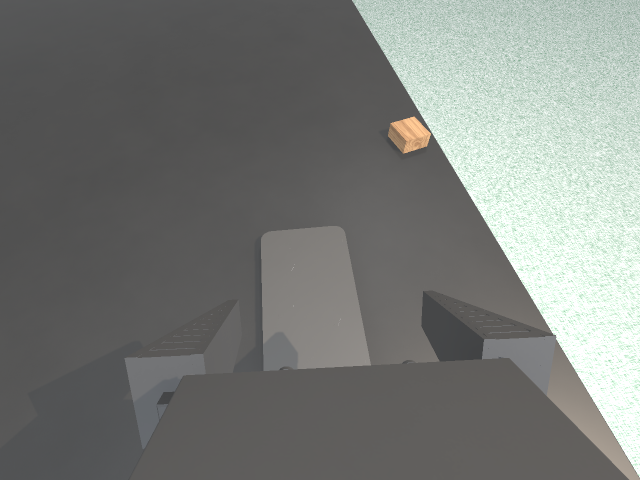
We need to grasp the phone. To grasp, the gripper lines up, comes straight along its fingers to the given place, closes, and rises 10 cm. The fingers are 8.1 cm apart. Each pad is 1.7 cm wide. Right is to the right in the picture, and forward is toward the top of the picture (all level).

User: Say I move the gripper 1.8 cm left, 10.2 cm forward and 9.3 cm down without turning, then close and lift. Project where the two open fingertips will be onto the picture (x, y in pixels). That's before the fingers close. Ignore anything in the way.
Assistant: (255, 244) and (352, 241)

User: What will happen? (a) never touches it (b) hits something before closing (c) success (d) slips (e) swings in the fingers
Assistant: c

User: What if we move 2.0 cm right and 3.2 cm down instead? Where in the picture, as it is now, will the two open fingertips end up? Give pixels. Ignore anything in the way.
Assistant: (289, 341) and (444, 333)

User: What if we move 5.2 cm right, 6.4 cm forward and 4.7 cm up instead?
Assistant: (360, 137) and (540, 132)
